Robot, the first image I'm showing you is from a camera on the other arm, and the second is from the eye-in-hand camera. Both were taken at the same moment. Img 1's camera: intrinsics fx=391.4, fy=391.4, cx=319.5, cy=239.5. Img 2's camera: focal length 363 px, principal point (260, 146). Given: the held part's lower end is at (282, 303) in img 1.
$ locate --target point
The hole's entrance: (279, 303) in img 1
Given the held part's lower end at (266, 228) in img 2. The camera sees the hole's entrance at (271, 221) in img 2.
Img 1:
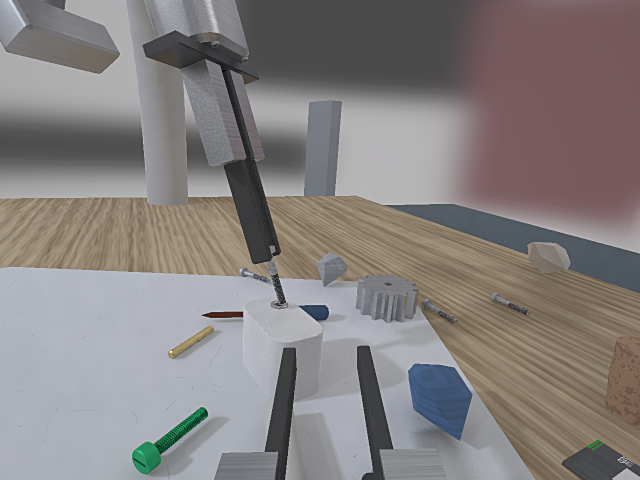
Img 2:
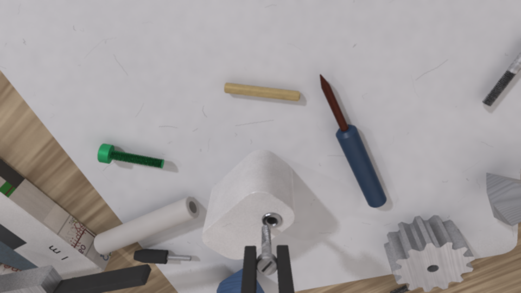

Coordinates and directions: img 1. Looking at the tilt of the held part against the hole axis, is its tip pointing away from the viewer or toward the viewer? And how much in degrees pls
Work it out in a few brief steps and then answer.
If it were straight, the held part would be seen about 65° from end-on
It's seen about 75° from end-on
Its back end leans 75 - 65 = 10° away from the viewer, so its tip points toward the viewer
Answer: toward, 10°

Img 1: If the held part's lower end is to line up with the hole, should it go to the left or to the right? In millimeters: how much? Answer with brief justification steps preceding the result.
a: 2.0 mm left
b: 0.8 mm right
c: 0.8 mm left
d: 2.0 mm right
Tip at (282, 303), hole at (279, 303)
Gap along the axis ≈ 1.9 mm
Pushed straight in, it lands at (282, 306)
Its miss has a component of 3.3 px to the right
Scale that way ≈ 1.62 px/mm
Offset = 3.3 / 1.62 = 2.0 mm
Answer: a

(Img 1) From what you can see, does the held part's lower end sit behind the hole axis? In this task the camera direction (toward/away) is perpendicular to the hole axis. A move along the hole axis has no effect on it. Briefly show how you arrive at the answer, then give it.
Img 1: tip at (282, 303), hole at (279, 303)
Img 2: tip at (266, 228), hole at (271, 221)
Let g be the gap along the axis, d the offset away from img 1's camera, and s the offset to the right in img 1
s ≈ 2.0 mm
In img 1 it looks 0.0 mm out along the axis: 0.91 g + 0.42 d = 0.0
In img 2 it looks -3.2 mm across the axis (right is positive): 0.94 d + 0.35 s = -3.2
Solving: g = 1.9 mm, d = -4.1 mm
Answer: no

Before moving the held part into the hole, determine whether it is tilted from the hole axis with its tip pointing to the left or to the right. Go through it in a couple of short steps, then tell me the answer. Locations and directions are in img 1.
Tip at (282, 303)
20 mm back along its center line: (273, 272)
If it were straight, that would be at (283, 272)
The difference has a component of 10.3 px to the left
At about 1.67 px/mm, that's 10.3 / 1.67 = 6.2 mm
Its back end leans asin(6.2 / 20) = 18° that way, so its tip points to the right
Answer: right
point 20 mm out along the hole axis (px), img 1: (280, 273)
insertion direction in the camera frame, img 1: [-0.07, 0.96, 0.27]
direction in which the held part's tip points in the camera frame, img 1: [0.26, 0.96, 0.13]
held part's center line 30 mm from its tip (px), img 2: (266, 258)
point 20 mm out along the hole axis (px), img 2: (271, 251)
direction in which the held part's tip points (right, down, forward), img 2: [0.00, -0.25, 0.97]
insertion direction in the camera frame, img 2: [0.03, -0.57, 0.82]
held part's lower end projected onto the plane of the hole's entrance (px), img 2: (266, 225)

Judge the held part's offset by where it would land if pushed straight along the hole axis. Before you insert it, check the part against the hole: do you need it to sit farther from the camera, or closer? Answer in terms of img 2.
Closer
